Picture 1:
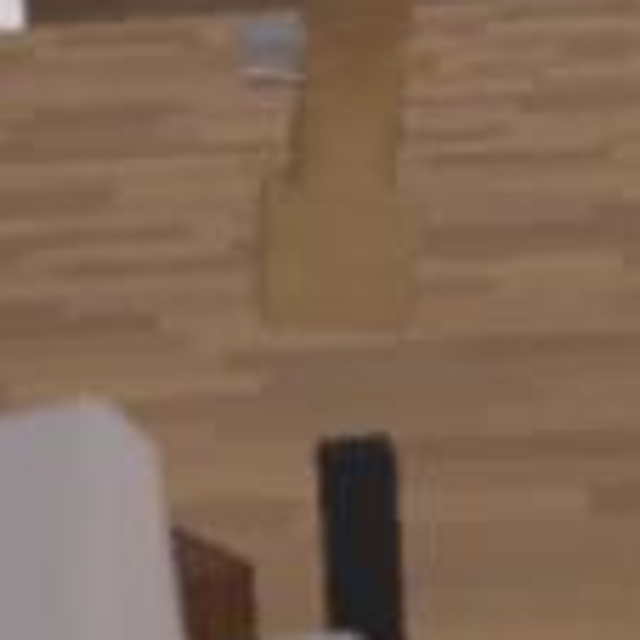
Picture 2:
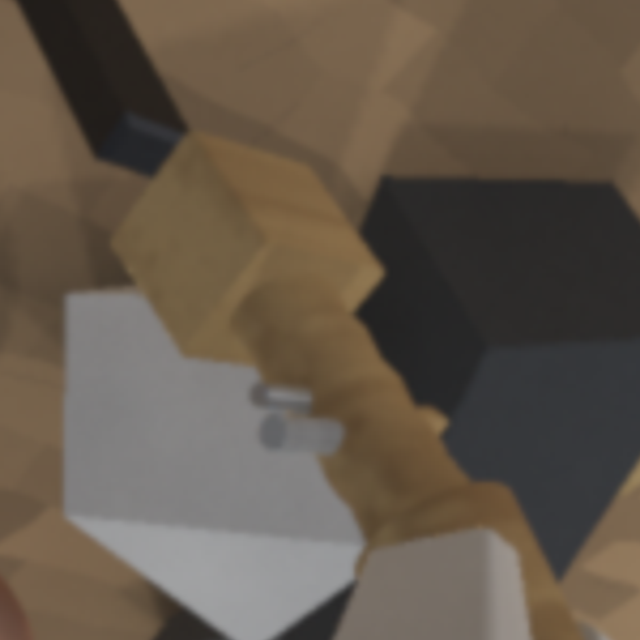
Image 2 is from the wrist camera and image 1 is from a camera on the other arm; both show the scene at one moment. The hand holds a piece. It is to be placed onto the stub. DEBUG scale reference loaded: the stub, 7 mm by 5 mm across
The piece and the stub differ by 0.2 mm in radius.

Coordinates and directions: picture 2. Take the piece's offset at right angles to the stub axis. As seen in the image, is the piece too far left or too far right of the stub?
Too far right

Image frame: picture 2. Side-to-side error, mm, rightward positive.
3 mm

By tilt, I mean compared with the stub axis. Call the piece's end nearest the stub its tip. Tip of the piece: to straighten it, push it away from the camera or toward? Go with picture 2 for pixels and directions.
Away

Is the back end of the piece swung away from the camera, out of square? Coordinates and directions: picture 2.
Yes

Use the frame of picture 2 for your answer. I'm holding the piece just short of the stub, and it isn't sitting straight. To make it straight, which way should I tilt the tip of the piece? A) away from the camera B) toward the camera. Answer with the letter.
A

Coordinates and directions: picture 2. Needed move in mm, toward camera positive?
-3 mm

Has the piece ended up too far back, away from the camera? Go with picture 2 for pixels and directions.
No

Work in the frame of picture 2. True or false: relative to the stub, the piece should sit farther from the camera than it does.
True

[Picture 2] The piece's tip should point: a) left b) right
b

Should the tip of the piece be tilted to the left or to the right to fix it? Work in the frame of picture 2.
The tip should be tilted to the right.
